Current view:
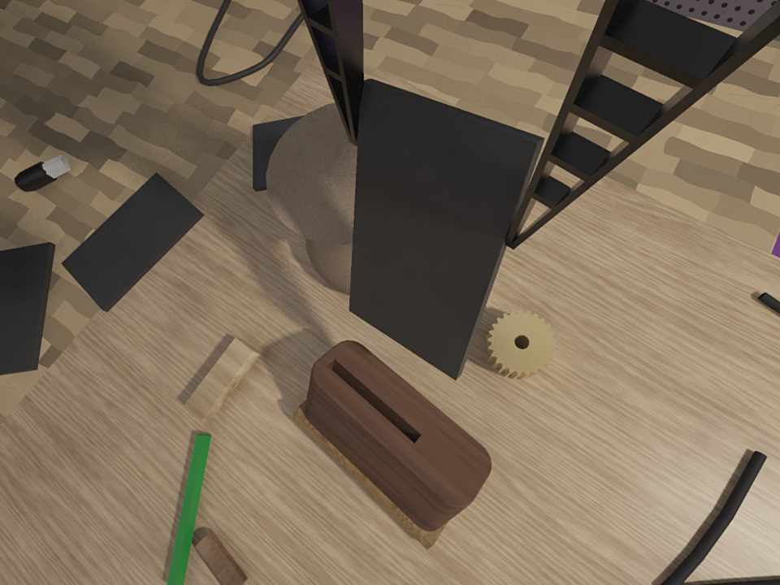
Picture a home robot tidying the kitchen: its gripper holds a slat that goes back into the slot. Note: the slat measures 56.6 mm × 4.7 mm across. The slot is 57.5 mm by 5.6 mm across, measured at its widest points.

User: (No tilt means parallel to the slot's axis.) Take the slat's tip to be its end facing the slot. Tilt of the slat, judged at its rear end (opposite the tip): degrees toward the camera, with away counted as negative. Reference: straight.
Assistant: -3.5°

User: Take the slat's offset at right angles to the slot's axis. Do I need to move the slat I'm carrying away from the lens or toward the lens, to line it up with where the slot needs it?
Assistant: I need to move it toward the lens.

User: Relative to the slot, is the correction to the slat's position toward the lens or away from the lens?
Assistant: Toward the lens

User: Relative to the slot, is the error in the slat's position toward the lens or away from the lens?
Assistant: Away from the lens

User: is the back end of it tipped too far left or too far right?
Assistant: left

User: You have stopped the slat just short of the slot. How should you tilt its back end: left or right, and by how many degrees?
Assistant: Right, 8.8°

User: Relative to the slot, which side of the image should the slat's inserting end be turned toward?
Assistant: Left

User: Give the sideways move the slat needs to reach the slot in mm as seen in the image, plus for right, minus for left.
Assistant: -2.0 mm

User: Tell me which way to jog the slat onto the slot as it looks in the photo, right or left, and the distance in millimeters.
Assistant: Left, 2.0 millimeters

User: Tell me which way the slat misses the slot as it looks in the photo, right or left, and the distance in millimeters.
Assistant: Right, 2.0 millimeters
